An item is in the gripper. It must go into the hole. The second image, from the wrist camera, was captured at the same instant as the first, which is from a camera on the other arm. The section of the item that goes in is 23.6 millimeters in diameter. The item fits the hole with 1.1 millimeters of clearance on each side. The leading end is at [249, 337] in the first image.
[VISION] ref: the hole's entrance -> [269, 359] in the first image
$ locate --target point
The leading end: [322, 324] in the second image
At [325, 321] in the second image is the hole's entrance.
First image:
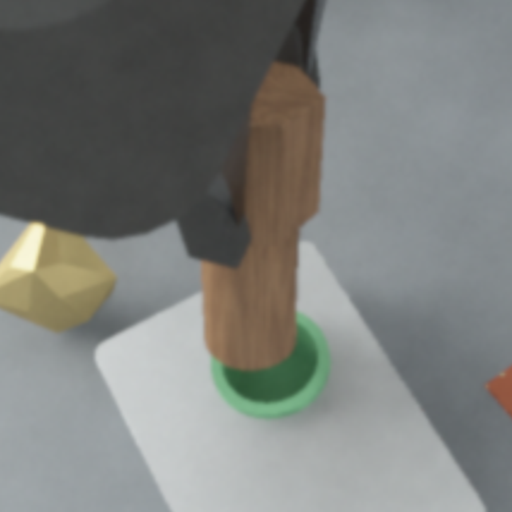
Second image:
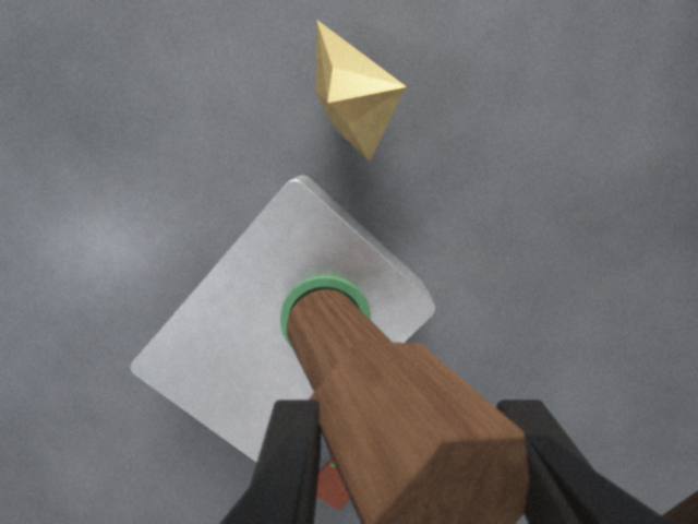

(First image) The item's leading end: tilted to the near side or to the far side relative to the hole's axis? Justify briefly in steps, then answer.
Leading end at [249, 337]
50 mm back along its center line: [250, 175]
If it were straight, that would be at [216, 229]
The difference has a component of 50.7 px to the far side
At about 3.62 px/mm, that's 50.7 / 3.62 = 14.0 mm
Its back end leans asin(14.0 / 50) = 16° that way, so its leading end points to the near side
Answer: near side
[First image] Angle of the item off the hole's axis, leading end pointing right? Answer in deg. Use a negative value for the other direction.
-13
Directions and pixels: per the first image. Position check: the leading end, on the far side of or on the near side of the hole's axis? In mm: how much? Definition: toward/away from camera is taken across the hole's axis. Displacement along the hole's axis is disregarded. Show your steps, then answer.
The first image: leading end at [249, 337], hole at [269, 359]
The second image: leading end at [322, 324], hole at [325, 321]
Let g be the gap along the axis, d the offset away from the first image's camera, and s the offset to the right in the first image
s ≈ -3.2 mm
In the first image it looks 6.7 mm out along the axis: 0.47 g + 0.88 d + 0.01 s = 6.7
In the second image it looks 1.1 mm out along the axis: 0.41 g - 0.63 d + 0.66 s = 1.1
Solving: g = 10.8 mm, d = 1.9 mm
Answer: far side, 1.9 mm
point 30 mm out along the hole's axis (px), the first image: [252, 302]
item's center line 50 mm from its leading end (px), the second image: [394, 423]
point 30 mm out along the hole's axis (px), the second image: [319, 366]
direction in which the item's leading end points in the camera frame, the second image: [-0.36, -0.27, 0.90]
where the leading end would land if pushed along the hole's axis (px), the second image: [324, 311]
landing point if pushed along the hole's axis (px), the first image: [255, 356]
